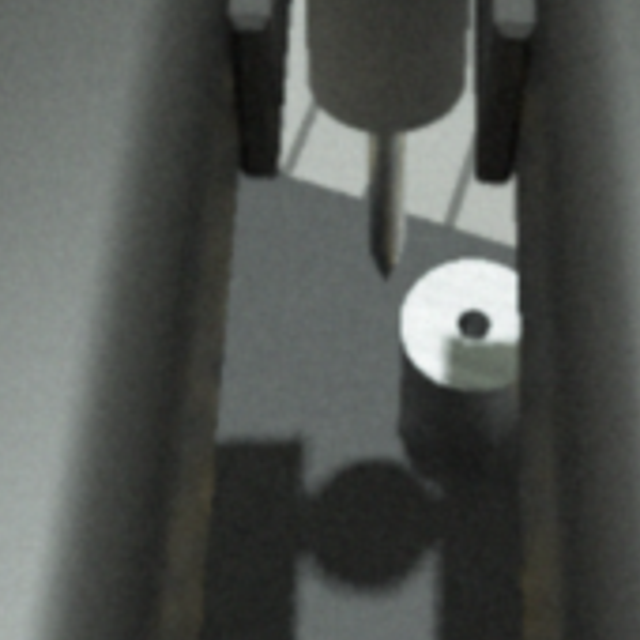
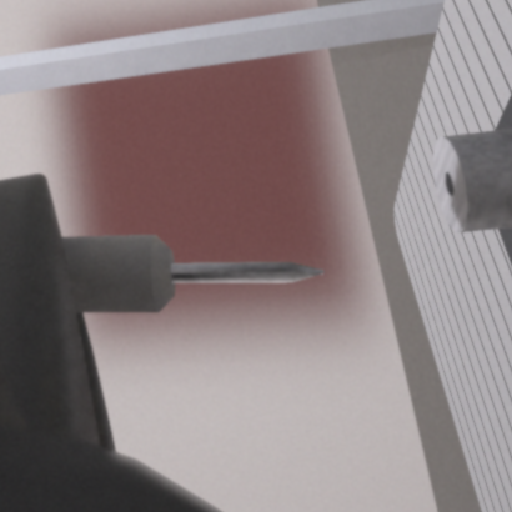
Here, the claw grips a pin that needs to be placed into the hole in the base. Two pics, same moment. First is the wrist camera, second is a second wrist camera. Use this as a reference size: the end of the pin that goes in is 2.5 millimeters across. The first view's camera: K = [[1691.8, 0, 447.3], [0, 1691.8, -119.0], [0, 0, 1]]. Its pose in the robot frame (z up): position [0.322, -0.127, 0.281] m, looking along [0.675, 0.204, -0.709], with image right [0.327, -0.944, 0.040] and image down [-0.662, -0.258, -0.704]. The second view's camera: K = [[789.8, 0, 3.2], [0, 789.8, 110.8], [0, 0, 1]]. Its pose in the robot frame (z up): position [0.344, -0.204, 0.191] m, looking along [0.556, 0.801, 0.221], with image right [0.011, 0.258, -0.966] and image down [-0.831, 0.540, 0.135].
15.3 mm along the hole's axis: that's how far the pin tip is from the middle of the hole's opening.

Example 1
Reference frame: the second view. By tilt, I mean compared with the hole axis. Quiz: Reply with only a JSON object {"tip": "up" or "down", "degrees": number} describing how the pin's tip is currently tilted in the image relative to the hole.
{"tip": "down", "degrees": 4}
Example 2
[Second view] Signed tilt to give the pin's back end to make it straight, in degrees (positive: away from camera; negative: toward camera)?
-5°
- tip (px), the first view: [385, 280]
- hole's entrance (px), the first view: [474, 323]
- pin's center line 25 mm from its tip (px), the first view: [387, 20]
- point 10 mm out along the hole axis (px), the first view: [480, 254]
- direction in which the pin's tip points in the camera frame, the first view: [-0.03, 0.78, 0.63]
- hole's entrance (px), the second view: [449, 184]
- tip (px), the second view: [323, 271]
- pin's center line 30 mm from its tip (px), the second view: [84, 273]
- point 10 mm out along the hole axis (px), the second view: [359, 193]
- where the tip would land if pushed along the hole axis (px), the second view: [460, 260]
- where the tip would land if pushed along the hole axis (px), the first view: [382, 387]
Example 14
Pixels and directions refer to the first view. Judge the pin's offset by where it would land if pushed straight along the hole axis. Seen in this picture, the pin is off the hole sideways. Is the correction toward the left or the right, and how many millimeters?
Toward the right, 6.8 mm
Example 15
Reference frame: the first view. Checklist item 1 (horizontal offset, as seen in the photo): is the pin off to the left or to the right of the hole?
Left
